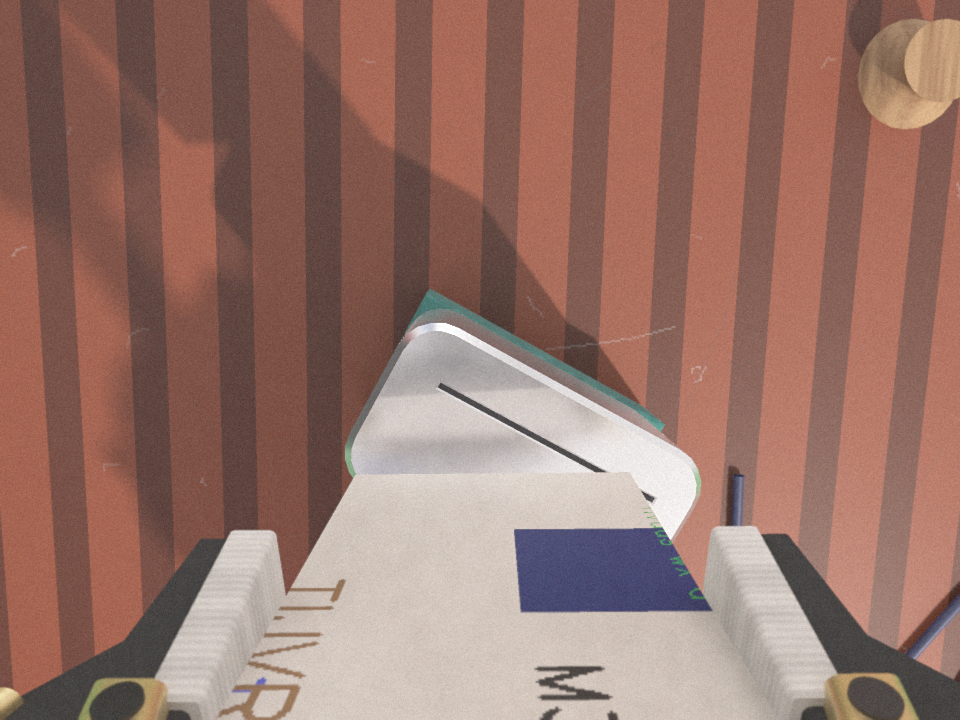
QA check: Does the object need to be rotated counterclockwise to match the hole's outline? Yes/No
No

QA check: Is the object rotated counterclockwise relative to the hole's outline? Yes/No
Yes

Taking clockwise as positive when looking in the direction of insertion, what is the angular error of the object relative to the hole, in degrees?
-30°

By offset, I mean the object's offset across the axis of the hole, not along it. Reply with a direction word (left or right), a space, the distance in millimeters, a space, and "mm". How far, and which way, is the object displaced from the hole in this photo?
left 13 mm

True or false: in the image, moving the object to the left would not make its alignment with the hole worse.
False

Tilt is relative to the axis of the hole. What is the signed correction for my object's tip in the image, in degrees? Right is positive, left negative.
-3°

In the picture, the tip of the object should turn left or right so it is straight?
left
